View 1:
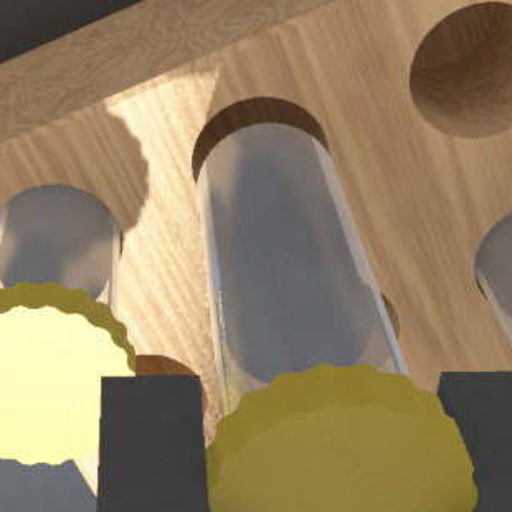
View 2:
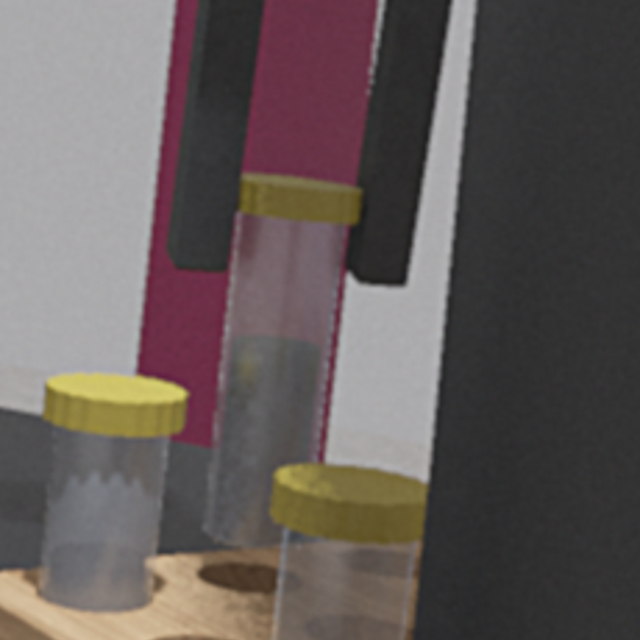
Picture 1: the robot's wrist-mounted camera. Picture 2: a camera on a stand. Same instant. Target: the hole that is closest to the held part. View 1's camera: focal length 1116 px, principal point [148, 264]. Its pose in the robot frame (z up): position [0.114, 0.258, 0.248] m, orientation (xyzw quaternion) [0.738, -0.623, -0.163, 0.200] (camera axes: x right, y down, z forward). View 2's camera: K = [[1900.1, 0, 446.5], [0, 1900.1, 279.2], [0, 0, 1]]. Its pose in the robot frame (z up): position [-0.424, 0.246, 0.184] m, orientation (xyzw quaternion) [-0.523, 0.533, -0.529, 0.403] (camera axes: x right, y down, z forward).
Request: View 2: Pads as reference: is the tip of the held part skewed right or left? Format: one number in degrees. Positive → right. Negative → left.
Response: 0.0
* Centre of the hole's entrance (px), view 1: [260, 161]
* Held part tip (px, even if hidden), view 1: [265, 185]
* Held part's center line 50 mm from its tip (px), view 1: [300, 334]
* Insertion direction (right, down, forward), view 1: [-0.01, -0.50, 0.87]
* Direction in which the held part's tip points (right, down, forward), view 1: [-0.01, -0.50, 0.87]
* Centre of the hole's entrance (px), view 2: [250, 578]
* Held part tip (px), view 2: [254, 538]
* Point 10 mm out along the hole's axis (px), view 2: [254, 538]
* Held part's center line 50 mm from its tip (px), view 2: [278, 336]
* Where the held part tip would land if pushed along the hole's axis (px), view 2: [250, 578]
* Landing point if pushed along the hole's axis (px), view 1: [260, 162]

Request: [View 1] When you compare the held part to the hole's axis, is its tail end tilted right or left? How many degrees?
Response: 0.0°
